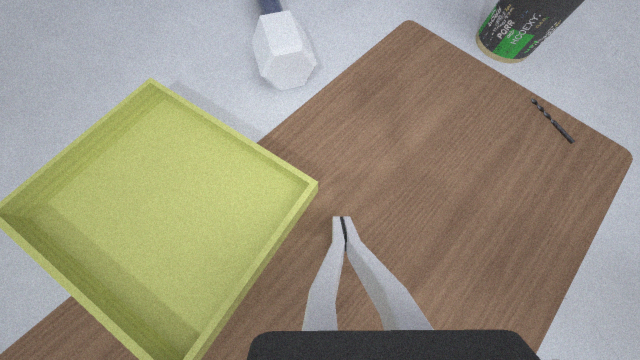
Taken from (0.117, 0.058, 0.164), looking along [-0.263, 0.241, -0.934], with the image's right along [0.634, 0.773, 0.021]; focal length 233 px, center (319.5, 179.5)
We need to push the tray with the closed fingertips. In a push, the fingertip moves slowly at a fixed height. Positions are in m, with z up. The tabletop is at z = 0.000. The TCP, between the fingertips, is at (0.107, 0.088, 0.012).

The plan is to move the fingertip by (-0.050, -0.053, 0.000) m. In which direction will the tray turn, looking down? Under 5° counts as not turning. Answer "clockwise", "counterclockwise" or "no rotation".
no rotation
